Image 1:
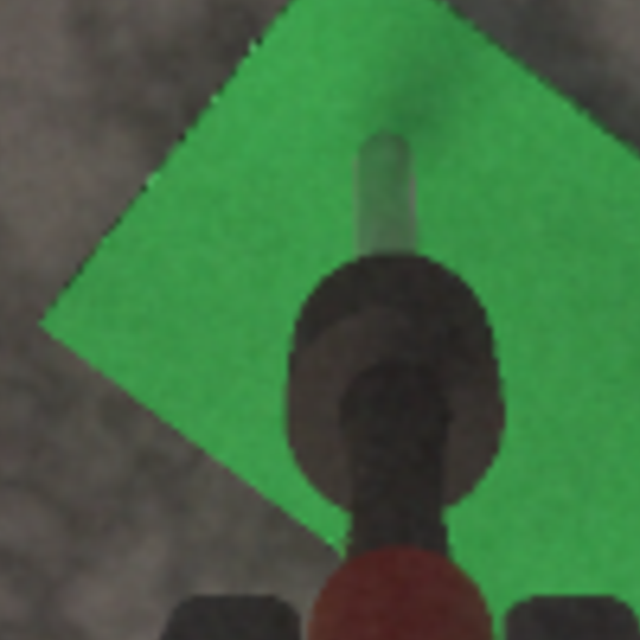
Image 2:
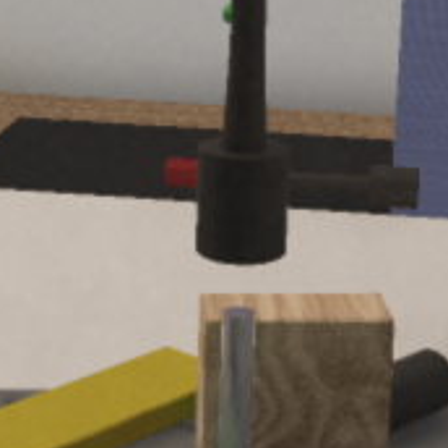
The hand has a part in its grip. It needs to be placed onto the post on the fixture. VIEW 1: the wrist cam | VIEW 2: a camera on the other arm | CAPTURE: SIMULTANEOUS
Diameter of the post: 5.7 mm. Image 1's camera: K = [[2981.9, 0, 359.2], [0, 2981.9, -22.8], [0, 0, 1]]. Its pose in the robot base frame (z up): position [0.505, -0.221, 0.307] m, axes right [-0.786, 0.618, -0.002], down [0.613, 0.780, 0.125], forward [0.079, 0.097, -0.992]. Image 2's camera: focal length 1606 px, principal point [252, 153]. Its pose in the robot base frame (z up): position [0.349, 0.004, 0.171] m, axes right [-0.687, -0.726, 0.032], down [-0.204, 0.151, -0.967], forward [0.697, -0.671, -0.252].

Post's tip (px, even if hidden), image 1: [390, 316]
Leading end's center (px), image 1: [392, 350]
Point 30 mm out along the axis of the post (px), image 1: [393, 418]
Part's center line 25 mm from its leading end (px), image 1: [395, 442]
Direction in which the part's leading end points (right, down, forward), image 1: [0.00, -0.12, 0.99]
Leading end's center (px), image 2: [240, 251]
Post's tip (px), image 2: [239, 312]
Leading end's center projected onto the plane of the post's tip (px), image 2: [238, 312]
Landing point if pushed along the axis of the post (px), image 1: [391, 316]
